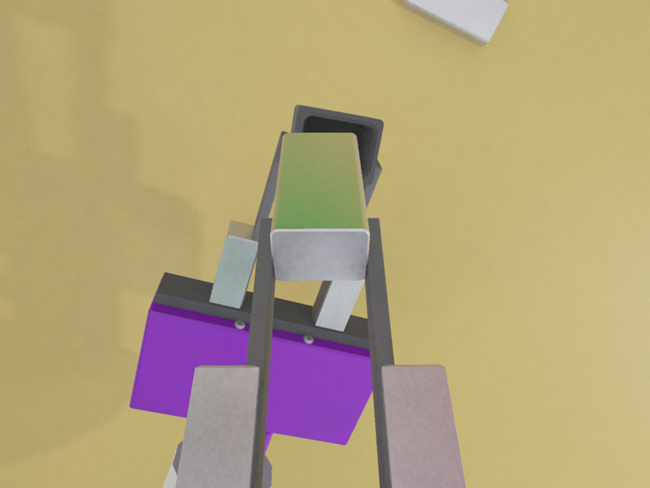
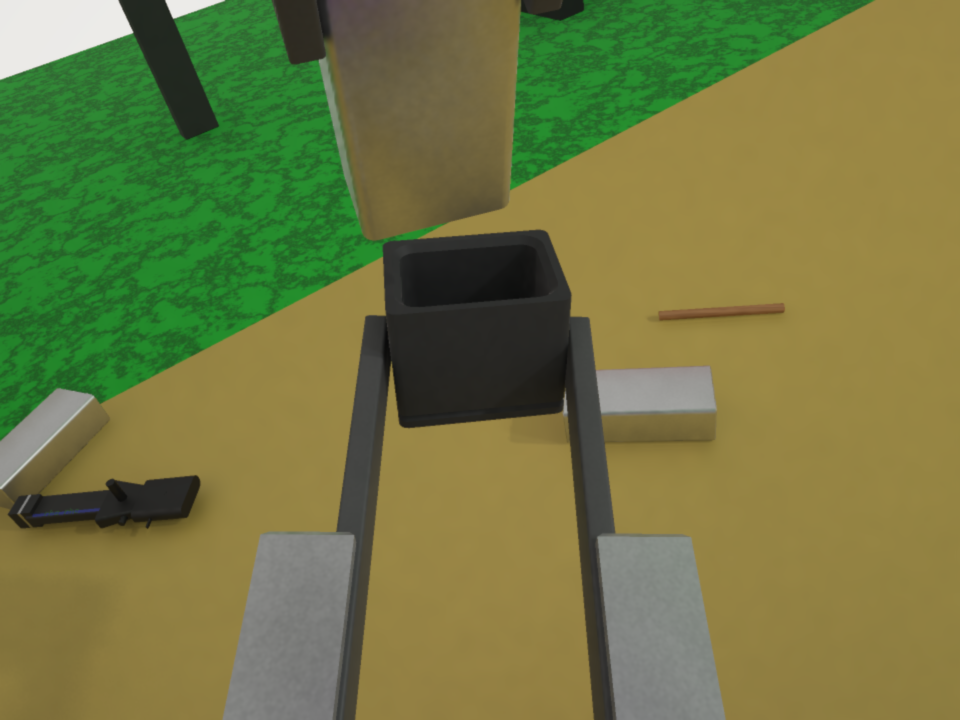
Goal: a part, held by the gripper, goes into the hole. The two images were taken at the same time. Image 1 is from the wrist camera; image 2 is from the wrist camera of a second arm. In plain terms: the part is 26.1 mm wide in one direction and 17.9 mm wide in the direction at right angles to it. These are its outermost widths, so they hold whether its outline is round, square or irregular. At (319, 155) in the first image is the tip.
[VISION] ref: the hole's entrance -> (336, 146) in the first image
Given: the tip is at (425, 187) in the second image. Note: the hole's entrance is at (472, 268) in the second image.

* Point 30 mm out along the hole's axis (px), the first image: (347, 155)
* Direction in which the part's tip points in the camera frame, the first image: [-0.01, -0.61, 0.79]
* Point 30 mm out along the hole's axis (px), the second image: (467, 118)
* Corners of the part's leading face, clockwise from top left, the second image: (345, 169), (478, 138), (509, 206), (367, 242)
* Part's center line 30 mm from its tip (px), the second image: (413, 41)
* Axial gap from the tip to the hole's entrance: 19.1 mm
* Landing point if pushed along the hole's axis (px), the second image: (432, 279)
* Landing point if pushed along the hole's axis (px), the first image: (315, 150)
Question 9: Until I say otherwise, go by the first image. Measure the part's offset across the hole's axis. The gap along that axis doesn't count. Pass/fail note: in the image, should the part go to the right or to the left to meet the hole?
To the right
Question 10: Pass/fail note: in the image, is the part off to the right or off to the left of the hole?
Off to the left
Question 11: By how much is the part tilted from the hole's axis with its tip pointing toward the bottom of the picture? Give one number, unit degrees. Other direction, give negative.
-21
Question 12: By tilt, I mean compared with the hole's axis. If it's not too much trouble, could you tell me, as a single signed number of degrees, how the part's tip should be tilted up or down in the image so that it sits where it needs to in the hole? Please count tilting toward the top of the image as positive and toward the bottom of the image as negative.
-21°
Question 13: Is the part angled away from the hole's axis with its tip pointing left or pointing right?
Right
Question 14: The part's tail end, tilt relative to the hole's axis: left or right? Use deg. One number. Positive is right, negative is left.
-5
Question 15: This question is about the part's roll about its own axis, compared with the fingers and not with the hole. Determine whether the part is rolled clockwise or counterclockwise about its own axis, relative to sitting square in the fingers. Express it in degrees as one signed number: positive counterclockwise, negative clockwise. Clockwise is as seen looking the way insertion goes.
0
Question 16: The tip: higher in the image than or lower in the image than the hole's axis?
Lower
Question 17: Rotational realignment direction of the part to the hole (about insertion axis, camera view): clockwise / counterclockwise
clockwise
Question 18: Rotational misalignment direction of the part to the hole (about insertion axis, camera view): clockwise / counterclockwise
counterclockwise
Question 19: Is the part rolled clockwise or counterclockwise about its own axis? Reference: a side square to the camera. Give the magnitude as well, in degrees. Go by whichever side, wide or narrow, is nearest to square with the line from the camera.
0°
